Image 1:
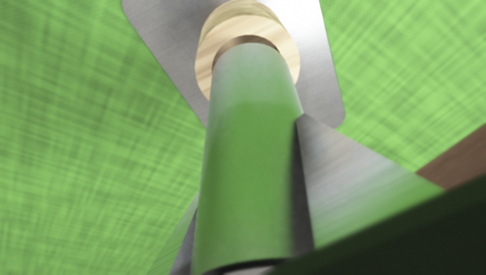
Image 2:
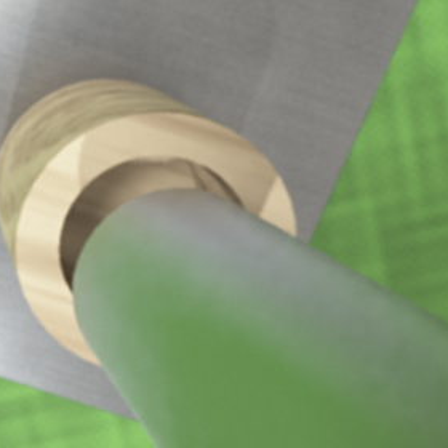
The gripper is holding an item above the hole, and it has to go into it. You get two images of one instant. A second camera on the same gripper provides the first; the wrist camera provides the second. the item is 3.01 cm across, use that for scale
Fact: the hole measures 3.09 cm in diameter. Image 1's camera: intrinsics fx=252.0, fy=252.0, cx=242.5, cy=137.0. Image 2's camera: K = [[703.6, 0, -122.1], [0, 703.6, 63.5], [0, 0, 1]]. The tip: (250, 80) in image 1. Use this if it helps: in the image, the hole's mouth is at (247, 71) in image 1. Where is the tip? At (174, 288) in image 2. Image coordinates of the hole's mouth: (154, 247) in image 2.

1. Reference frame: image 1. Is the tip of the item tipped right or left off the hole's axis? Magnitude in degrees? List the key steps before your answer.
Tip at (250, 80)
50 mm back along its center line: (261, 190)
If it were straight, that would be at (270, 178)
The difference has a component of 11.2 px left
At about 4.2 px/mm, that's 11.2 / 4.2 = 2.7 mm
Its tail end leans asin(2.7 / 50) = 3° that way, so its tip points right
Answer: 3° right
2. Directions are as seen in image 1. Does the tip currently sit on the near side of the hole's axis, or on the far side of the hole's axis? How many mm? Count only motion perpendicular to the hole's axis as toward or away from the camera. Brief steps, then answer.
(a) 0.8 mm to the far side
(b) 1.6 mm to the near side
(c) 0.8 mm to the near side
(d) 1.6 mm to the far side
Image 1: tip at (250, 80), hole at (247, 71)
Image 2: tip at (174, 288), hole at (154, 247)
Let g be the gap along the axis, d the offset away from image 1's camera, and s the offset to the right in image 1
s ≈ 0.5 mm
In image 1 it looks 3.6 mm out along the axis: 0.42 g + 0.91 d = 3.6
In image 2 it looks 5.9 mm out along the axis: 0.49 g - 0.26 d - 0.83 s = 5.9
Solving: g = 12.0 mm, d = -1.6 mm
Answer: b
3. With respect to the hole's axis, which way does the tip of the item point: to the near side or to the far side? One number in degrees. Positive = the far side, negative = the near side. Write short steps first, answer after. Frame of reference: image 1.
If it were straight, the item would be seen about 27° from end-on
It's seen about 32° from end-on
Its tail end leans 32 - 27 = 5° to the far side, so its tip points to the near side
Answer: -5
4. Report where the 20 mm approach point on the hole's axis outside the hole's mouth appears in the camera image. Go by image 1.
(252, 95)
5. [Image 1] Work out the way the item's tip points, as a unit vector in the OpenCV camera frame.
[-0.03, -0.70, 0.72]
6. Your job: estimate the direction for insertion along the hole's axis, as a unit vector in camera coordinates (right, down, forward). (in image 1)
[-0.07, -0.63, 0.78]
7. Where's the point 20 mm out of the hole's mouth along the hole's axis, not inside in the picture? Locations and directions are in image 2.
(206, 308)
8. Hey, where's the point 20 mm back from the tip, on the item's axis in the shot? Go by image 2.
(253, 361)
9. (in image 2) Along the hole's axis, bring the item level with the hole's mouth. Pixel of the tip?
(146, 254)
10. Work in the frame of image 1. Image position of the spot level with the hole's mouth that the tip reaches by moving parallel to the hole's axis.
(248, 68)
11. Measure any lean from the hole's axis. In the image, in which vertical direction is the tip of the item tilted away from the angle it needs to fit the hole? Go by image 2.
Down
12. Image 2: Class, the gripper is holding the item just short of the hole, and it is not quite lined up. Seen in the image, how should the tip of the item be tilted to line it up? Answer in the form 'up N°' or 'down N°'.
up 2°
